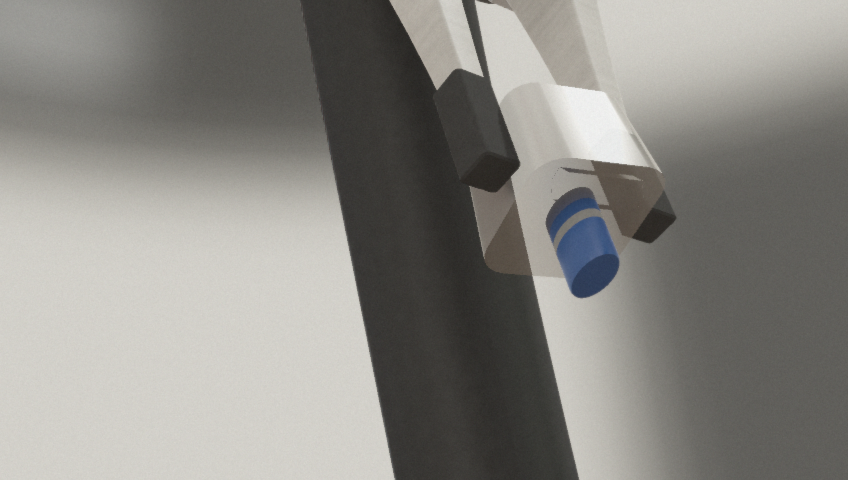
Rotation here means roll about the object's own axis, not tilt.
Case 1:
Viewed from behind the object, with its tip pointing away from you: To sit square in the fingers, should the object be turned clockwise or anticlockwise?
Anticlockwise

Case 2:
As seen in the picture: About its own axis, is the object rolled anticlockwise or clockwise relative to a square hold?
Anticlockwise

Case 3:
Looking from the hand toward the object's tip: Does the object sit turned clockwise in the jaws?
Yes
